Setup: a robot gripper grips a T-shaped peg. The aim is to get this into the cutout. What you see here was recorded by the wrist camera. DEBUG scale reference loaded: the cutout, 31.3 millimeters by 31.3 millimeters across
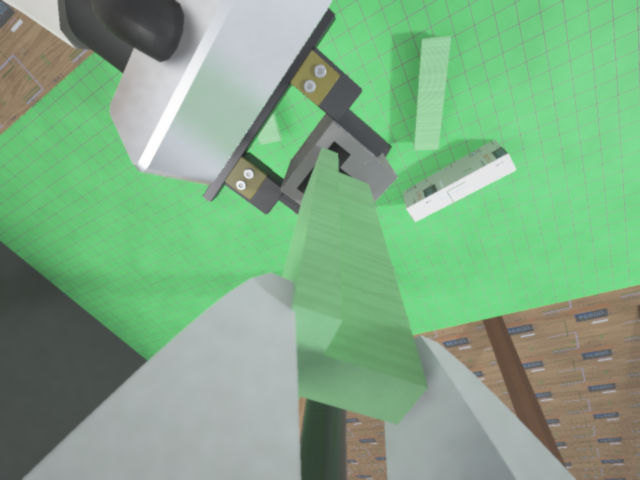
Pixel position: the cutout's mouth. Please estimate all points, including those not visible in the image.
[338, 183]
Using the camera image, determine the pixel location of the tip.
[338, 184]
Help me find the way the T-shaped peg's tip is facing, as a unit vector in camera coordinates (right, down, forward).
[0.04, -0.46, 0.89]
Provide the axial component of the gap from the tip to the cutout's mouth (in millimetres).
3.5 mm
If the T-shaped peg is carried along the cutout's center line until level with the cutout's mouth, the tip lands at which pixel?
[337, 182]
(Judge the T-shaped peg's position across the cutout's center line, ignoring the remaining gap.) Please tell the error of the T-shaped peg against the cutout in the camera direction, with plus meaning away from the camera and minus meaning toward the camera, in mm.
-0.9 mm
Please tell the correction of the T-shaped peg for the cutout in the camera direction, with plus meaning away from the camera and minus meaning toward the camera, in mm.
+0.9 mm
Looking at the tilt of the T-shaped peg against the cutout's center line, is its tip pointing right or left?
right
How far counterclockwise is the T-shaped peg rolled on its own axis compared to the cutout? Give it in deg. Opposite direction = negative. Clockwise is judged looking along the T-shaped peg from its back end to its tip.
17
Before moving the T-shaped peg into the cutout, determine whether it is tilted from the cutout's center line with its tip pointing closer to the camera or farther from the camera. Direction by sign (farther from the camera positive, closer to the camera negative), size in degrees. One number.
1
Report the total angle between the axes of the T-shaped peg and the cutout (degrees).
2 degrees
